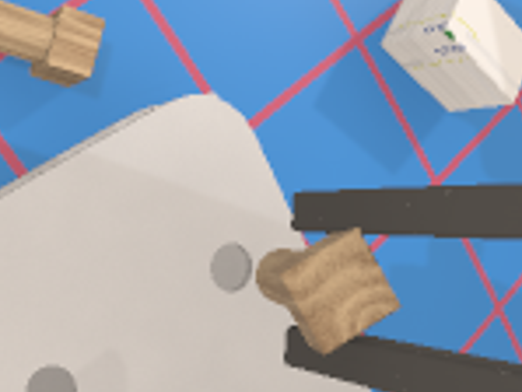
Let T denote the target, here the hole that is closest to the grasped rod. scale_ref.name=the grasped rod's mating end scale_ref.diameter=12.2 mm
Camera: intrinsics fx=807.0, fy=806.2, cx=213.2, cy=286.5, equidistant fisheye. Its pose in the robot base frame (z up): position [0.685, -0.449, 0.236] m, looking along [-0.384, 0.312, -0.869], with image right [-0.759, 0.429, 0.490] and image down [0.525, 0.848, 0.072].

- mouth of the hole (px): x=231, y=267
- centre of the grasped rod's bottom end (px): x=282, y=276
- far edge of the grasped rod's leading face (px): x=309, y=279
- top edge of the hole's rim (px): x=234, y=243
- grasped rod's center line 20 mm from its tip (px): x=304, y=281
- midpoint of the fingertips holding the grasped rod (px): x=306, y=279
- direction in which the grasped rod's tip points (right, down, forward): [-0.13, -0.07, 0.99]
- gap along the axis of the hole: 28 mm
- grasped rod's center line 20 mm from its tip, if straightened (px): x=338, y=282
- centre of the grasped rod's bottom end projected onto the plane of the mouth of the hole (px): x=220, y=269
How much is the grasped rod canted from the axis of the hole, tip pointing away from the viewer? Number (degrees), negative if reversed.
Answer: 22
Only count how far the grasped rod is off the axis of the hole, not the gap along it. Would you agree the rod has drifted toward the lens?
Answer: Yes
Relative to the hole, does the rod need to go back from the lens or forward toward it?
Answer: Back from the lens, 3 mm.
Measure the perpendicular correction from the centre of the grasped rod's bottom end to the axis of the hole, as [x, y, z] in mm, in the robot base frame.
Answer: [-3.1, 1.3, 0.0]
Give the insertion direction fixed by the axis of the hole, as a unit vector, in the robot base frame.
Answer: [0.00, 0.00, -1.00]
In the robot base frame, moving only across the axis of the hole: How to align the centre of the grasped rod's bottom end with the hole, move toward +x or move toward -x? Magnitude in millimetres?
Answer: 3 mm -x
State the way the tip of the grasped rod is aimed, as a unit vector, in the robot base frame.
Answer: [-0.32, 0.20, -0.93]
